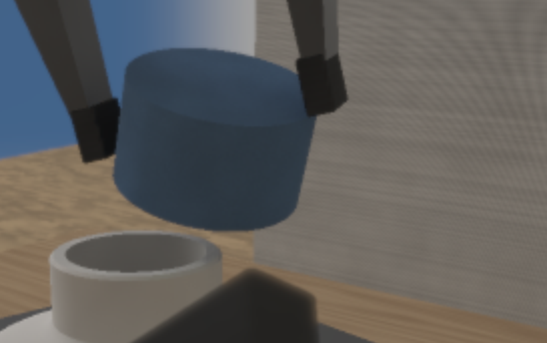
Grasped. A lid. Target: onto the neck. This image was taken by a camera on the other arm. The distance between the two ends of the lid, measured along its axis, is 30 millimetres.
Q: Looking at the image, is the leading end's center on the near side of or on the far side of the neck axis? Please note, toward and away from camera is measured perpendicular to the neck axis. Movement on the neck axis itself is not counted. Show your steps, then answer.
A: Leading end at (205, 185), neck at (135, 251)
Gap along the axis ≈ 15.4 mm
Pushed straight on, it lands at (205, 237)
Its miss has a component of 12.6 px to the far side
Scale that way ≈ 0.96 px/mm
Offset = 12.6 / 0.96 = 13.1 mm
Final answer: Far side

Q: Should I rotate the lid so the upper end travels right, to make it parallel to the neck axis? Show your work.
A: Leading end at (205, 185)
30 mm back along its center line: (222, 85)
If it were straight, that would be at (204, 77)
The difference has a component of 16.5 px right
At about 3.71 px/mm, that's 16.5 / 3.71 = 4.4 mm
Its upper end leans asin(4.4 / 30) = 8° that way, so its leading end points left
Final answer: No

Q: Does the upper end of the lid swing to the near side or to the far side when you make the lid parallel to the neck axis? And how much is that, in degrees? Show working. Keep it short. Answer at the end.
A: If it were straight, the lid would be seen about 78° from end-on
It's seen about 63° from end-on
Its upper end leans 78 - 63 = 15° to the near side, so its leading end points to the far side
Final answer: 15° to the far side

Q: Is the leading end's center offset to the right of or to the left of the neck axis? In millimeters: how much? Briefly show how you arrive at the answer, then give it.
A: Leading end at (205, 185), neck at (135, 251)
Gap along the axis ≈ 15.4 mm
Pushed straight on, it lands at (205, 237)
Its miss has a component of 70.1 px right
Scale that way ≈ 3.59 px/mm
Offset = 70.1 / 3.59 = 19.5 mm
Final answer: 19.5 mm right

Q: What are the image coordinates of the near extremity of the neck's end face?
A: (133, 276)

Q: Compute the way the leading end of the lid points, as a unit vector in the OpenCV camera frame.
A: [-0.13, 0.85, 0.51]

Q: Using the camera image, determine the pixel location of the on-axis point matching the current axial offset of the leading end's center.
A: (134, 196)
